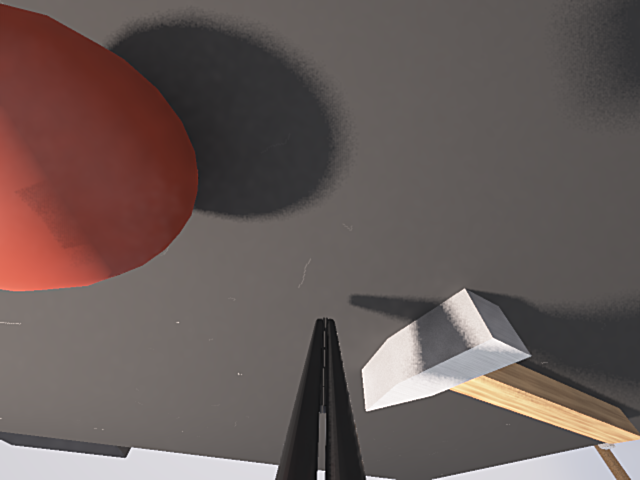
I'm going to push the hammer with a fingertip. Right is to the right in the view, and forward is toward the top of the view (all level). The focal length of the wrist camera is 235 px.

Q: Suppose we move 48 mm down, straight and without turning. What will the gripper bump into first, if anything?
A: The table

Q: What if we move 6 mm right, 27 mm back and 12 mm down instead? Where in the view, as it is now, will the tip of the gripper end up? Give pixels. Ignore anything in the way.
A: [335, 330]

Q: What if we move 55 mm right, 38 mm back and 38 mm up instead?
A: [440, 446]

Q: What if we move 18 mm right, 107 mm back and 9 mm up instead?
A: [347, 416]
